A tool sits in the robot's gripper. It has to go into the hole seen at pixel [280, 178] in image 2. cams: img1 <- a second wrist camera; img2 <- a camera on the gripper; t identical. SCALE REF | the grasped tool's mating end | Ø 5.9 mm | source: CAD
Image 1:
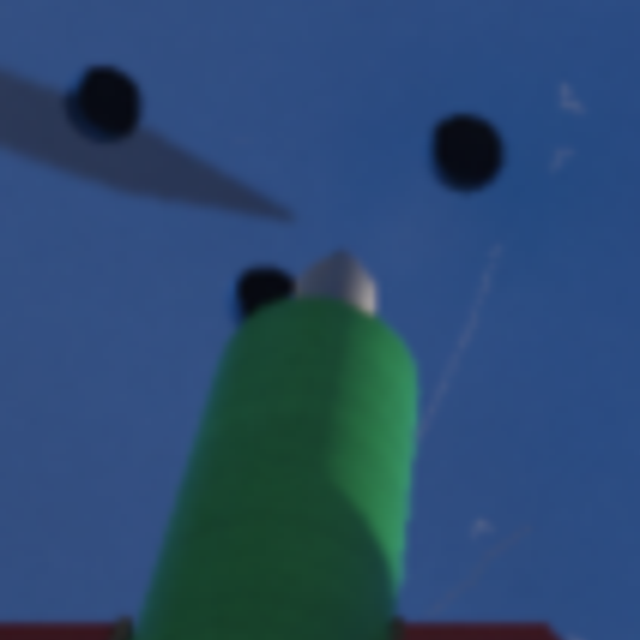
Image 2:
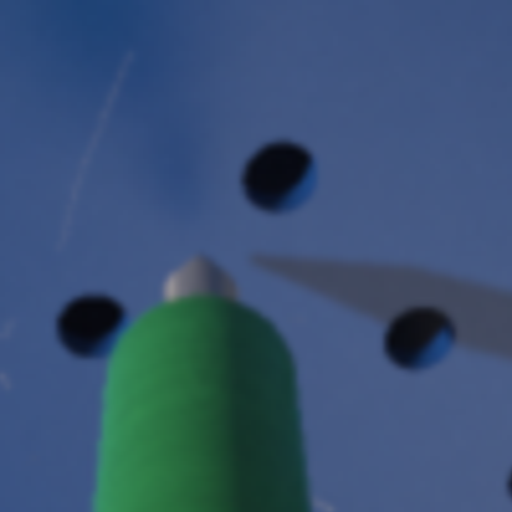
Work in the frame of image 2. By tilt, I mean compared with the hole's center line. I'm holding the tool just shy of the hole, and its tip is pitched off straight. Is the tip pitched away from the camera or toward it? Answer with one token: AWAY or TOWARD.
AWAY
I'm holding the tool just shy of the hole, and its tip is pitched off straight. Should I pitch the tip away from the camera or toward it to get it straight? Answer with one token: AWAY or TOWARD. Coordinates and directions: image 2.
TOWARD
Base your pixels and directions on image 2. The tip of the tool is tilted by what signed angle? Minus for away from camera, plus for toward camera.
-8°
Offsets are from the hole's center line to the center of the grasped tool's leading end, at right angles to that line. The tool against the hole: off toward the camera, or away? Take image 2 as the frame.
away
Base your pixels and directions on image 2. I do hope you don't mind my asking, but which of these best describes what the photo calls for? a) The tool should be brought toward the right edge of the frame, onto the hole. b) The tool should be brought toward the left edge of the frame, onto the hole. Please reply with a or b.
a
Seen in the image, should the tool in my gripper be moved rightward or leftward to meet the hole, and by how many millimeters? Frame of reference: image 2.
Rightward, 8.0 mm
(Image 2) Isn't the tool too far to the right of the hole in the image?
No
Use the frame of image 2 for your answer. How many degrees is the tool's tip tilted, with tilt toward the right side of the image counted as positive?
4°
